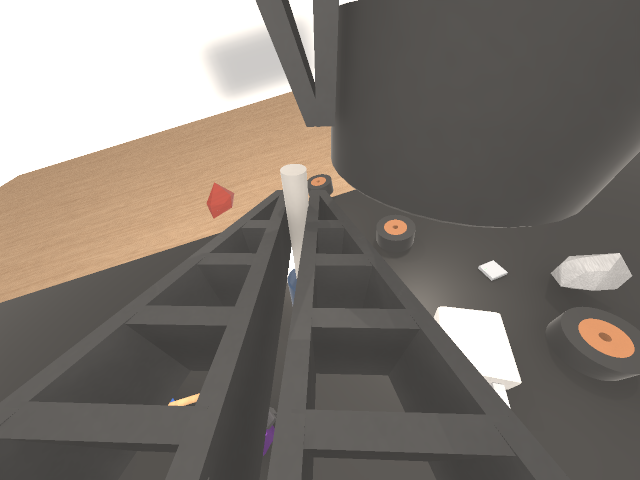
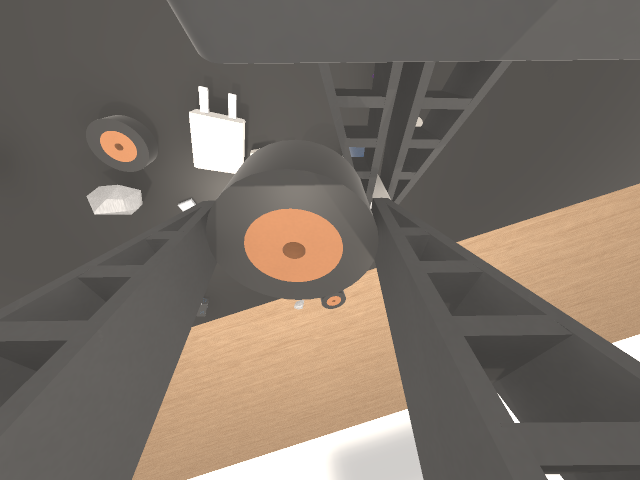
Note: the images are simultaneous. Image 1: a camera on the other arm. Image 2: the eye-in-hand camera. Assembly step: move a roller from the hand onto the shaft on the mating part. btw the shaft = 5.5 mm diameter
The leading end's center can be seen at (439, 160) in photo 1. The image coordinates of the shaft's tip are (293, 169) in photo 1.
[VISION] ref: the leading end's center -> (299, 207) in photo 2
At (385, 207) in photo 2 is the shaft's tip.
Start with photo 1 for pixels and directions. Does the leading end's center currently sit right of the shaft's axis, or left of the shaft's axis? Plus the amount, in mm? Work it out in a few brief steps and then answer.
Leading end at (439, 160), shaft at (293, 169)
Gap along the axis ≈ 2.1 mm
Pushed straight on, it lands at (435, 170)
Its miss has a component of 141.2 px right
Scale that way ≈ 4.95 px/mm
Offset = 141.2 / 4.95 = 28.5 mm
=> 28.5 mm right
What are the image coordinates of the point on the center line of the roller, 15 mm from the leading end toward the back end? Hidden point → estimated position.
(476, 60)
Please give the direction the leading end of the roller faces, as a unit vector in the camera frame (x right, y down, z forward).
[0.02, 0.72, 0.69]
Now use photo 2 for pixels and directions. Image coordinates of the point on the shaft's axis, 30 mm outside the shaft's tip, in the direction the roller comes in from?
(416, 276)
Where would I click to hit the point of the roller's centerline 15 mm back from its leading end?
(295, 236)
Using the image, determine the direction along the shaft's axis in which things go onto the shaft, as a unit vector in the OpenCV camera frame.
[0.00, -0.64, 0.77]
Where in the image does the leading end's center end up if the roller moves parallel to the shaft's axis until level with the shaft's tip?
(300, 204)
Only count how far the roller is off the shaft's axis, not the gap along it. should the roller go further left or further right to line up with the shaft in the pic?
further right
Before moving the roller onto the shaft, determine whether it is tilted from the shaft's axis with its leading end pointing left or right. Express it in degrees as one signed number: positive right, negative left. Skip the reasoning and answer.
0
